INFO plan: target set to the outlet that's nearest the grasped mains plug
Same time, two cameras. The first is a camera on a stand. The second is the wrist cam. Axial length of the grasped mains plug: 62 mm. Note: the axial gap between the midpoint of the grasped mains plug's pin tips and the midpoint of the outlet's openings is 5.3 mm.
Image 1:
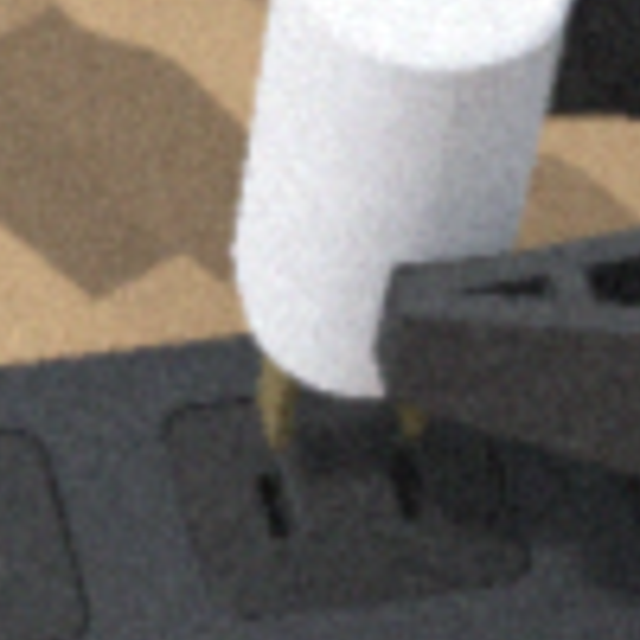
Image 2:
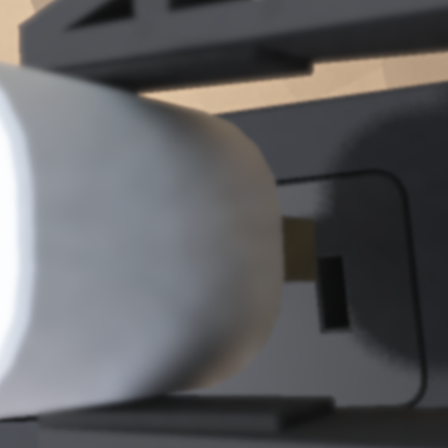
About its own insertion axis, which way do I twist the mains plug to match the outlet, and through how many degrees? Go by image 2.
Counterclockwise, through 2 degrees.
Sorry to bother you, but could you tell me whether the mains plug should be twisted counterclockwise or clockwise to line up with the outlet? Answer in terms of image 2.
Counterclockwise
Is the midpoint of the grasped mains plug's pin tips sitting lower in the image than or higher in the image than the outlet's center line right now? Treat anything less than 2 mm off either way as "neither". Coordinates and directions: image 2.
higher
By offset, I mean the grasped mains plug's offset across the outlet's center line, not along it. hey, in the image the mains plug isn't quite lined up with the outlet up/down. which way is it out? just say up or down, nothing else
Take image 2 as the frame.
up
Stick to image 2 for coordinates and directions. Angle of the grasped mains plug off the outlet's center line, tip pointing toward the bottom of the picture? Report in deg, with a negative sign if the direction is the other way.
+3
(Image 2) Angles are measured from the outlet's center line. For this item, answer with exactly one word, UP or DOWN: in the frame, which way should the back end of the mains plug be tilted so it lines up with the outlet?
DOWN
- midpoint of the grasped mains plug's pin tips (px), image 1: (338, 419)
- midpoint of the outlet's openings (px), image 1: (344, 493)
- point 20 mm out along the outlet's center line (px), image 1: (374, 366)
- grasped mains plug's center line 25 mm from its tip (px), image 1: (372, 244)
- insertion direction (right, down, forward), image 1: [0.01, 0.62, 0.79]
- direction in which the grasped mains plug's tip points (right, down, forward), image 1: [0.01, 0.66, 0.76]
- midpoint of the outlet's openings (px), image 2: (275, 297)
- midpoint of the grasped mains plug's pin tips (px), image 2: (251, 253)
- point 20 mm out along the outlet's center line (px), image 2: (195, 308)
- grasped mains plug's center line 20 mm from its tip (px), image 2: (165, 249)
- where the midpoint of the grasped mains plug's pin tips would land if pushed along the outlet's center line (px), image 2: (270, 251)
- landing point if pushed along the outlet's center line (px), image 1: (331, 452)
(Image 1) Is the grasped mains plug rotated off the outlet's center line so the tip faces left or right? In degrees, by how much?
1 degree right
